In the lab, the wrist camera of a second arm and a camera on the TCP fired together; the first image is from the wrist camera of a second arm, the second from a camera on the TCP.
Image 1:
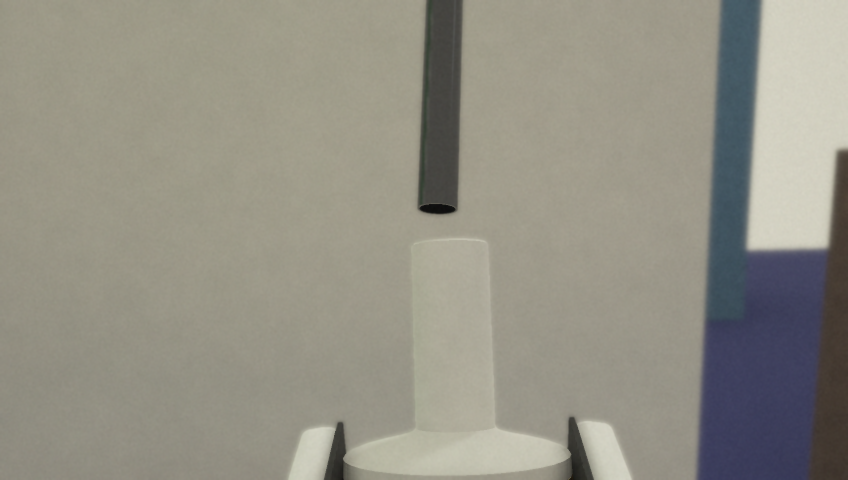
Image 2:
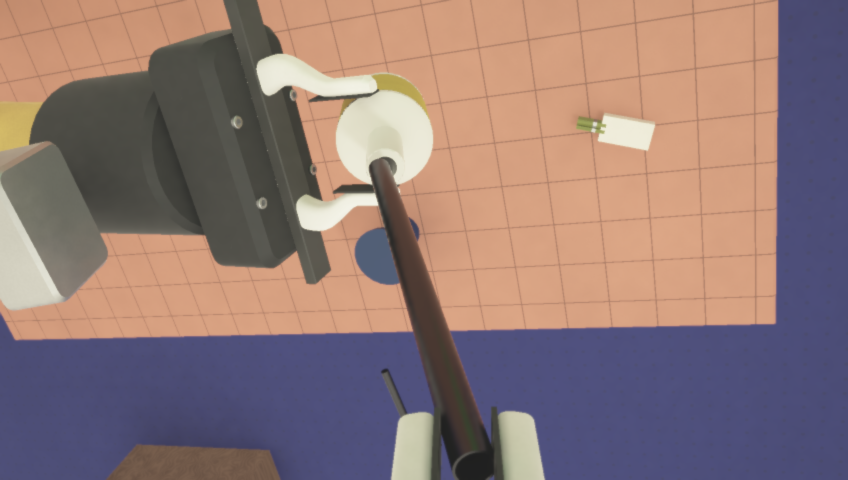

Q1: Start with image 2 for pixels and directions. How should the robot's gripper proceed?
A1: Swing the held straw's back end 6.3 deg left and 2.2 deg to the near side, pivoting on its leading end. Move the held straw 2.0 mm right and 1.5 mm to the far side. Then guide it straight in.
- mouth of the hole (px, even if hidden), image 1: (449, 243)
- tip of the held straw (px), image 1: (437, 209)
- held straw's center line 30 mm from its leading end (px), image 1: (442, 51)
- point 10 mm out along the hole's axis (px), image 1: (447, 187)
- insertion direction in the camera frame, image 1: [0.03, 0.99, -0.14]
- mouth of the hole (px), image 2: (385, 167)
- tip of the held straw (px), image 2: (379, 168)
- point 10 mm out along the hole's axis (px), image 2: (385, 177)
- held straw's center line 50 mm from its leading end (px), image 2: (399, 232)
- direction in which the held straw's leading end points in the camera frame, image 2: [-0.17, -0.43, 0.89]
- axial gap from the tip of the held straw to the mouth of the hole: 5.8 mm
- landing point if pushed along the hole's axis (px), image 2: (379, 163)
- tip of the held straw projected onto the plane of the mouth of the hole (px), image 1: (438, 242)
